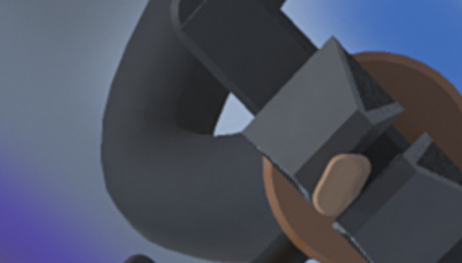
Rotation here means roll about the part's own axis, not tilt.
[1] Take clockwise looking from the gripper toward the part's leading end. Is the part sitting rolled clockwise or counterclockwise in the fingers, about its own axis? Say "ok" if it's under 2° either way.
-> Clockwise
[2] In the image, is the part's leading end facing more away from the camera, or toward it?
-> Toward
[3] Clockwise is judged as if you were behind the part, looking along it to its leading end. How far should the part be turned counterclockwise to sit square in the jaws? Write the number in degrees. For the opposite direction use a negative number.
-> 17
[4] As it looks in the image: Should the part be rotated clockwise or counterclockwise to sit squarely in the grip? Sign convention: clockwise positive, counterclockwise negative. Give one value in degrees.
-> 17
